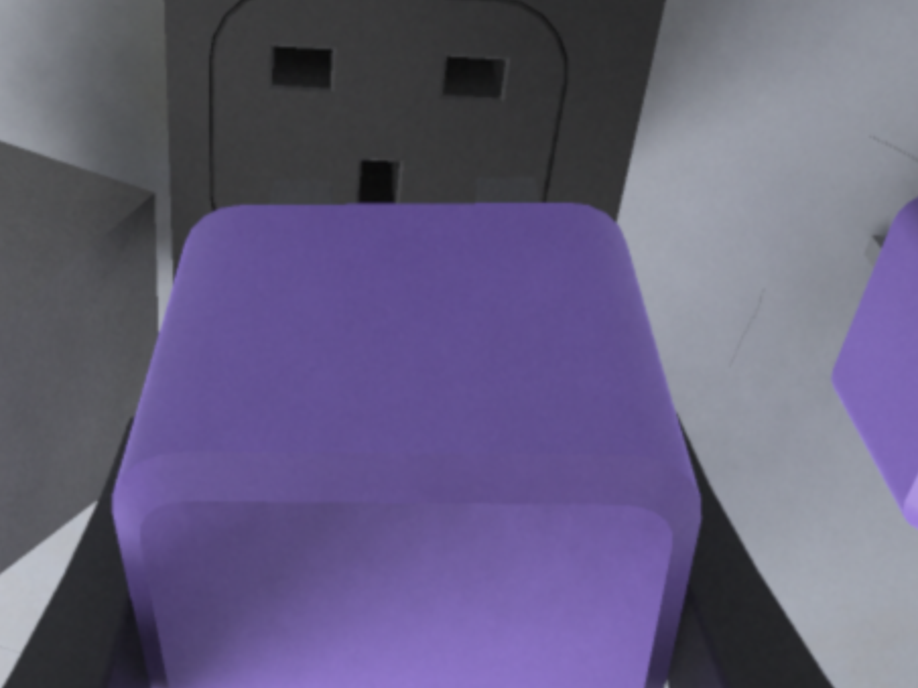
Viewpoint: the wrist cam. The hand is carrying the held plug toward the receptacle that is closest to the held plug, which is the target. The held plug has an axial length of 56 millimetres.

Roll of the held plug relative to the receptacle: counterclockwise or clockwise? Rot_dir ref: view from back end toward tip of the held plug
Counterclockwise
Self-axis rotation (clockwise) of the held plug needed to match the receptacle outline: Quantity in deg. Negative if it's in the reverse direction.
5
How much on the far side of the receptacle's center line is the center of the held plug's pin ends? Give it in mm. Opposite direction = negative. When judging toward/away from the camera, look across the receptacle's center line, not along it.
3
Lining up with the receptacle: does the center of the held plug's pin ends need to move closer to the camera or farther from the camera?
Closer
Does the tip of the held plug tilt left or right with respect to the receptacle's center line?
Right
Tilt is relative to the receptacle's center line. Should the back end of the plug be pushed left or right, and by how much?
Right, 2°
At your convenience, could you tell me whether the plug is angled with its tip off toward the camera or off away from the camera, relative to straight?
Toward
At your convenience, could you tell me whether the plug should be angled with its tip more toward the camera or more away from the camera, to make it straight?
Away
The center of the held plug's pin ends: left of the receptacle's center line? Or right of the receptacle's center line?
Right
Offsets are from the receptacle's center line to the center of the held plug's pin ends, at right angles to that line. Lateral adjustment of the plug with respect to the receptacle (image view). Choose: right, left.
Left
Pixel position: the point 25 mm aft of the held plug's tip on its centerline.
[403, 404]
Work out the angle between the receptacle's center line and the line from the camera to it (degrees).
25
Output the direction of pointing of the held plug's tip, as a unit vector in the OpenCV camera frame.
[0.05, -0.60, 0.80]
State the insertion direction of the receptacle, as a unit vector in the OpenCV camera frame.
[0.03, -0.58, 0.82]
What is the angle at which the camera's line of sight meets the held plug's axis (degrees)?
33
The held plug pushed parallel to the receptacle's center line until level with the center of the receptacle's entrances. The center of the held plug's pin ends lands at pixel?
[398, 162]
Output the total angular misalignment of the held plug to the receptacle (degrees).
2
